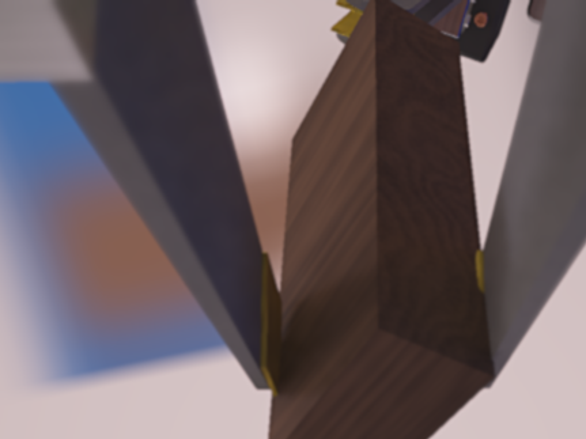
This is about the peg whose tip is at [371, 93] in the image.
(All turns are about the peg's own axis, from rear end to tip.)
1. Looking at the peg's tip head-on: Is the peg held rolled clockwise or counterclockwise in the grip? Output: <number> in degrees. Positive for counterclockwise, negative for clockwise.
+31
